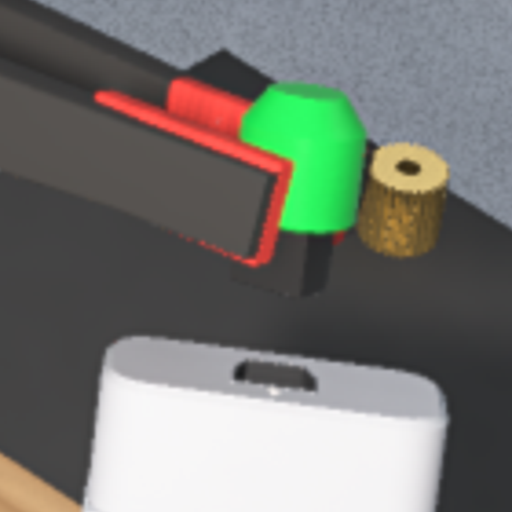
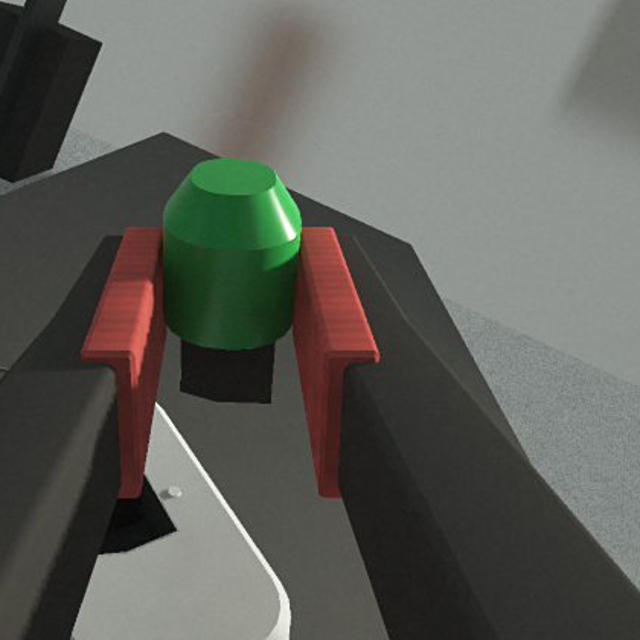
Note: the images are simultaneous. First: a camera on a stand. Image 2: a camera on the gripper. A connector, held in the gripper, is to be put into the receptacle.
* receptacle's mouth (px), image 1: (275, 374)
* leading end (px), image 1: (284, 283)
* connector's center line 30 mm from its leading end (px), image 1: (305, 113)
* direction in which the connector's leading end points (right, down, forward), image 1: [-0.08, 0.97, 0.21]
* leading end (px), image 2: (225, 374)
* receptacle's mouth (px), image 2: (117, 515)
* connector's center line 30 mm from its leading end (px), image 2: (232, 201)
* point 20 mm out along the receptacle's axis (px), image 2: (114, 415)
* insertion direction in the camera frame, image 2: [-0.04, 0.91, 0.40]
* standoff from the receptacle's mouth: 21.9 mm
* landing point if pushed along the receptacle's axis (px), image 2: (220, 479)
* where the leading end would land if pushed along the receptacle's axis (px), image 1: (268, 404)

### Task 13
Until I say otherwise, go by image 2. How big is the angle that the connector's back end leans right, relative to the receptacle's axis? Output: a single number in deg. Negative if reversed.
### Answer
0.0

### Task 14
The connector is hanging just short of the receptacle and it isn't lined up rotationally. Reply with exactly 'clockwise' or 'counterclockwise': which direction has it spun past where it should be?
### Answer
clockwise

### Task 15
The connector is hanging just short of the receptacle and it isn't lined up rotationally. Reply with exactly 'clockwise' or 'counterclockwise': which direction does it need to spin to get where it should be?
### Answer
counterclockwise

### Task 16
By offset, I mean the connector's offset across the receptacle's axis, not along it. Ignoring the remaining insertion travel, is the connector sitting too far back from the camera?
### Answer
Yes.

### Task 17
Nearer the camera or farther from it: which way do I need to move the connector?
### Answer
Nearer the camera.

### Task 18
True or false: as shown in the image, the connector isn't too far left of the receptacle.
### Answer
True

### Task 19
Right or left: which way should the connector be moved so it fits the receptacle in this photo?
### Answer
left

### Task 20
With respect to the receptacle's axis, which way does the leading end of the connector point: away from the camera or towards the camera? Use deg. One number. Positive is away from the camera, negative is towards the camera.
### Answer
0.0

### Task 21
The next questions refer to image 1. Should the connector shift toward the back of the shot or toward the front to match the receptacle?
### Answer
Toward the back

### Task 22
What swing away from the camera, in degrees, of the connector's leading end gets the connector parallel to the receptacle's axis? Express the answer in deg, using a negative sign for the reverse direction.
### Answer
0.0
